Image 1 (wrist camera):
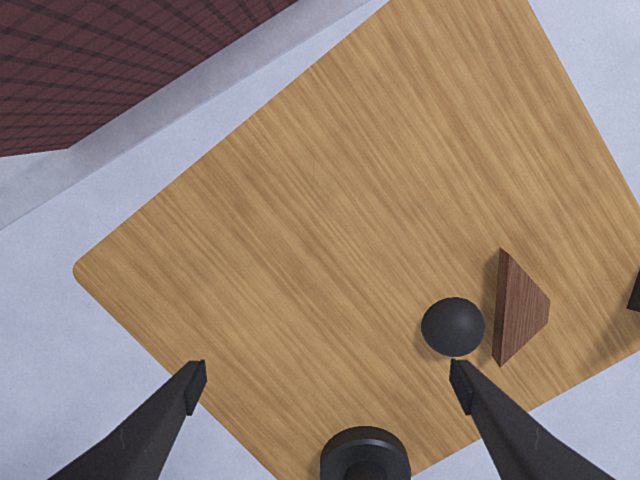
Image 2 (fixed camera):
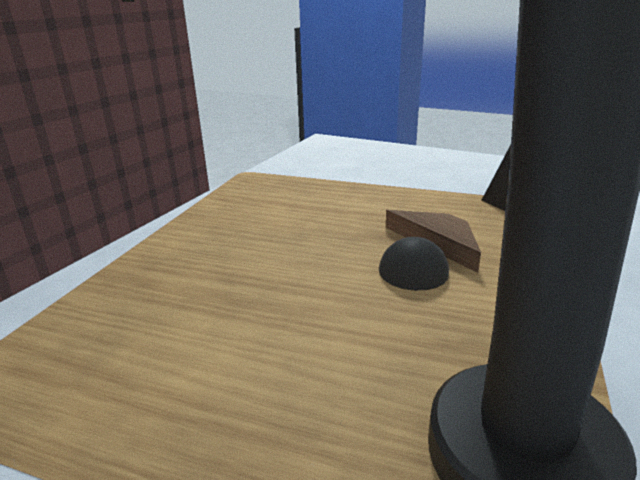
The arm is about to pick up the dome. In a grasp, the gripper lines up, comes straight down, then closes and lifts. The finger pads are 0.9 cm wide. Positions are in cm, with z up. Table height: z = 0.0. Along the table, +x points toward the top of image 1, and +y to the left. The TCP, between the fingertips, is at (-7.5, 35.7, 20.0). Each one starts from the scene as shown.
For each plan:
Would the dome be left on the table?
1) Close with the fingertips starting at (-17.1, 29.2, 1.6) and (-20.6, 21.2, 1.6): Yes
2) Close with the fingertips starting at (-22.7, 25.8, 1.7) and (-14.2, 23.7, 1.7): Yes
